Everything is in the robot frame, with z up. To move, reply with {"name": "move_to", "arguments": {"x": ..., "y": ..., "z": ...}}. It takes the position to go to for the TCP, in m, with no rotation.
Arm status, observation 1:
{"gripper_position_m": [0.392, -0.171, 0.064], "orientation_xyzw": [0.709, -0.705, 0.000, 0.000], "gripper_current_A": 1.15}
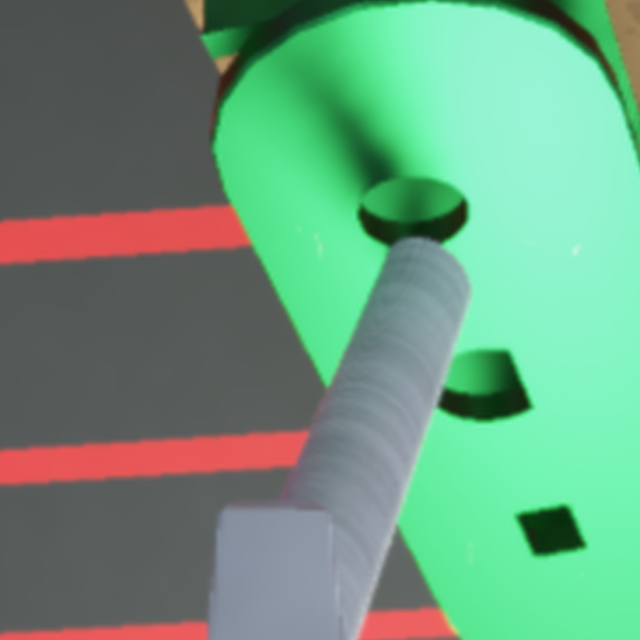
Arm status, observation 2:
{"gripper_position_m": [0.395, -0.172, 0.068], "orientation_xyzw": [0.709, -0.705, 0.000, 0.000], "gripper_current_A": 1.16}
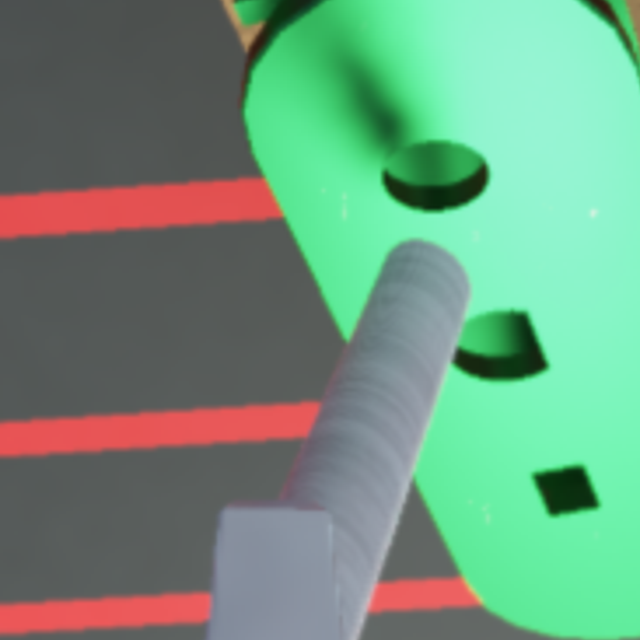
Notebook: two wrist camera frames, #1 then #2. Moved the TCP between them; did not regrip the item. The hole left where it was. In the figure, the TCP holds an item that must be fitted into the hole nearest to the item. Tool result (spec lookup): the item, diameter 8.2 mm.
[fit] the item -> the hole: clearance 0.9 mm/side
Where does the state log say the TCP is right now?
[0.395, -0.172, 0.068]
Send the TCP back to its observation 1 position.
{"name": "move_to", "arguments": {"x": 0.392, "y": -0.171, "z": 0.064}}
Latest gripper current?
1.16 A
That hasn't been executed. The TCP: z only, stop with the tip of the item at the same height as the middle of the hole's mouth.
{"name": "move_to", "arguments": {"x": 0.395, "y": -0.172, "z": 0.062}}
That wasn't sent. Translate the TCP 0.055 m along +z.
{"name": "move_to", "arguments": {"x": 0.395, "y": -0.172, "z": 0.123}}
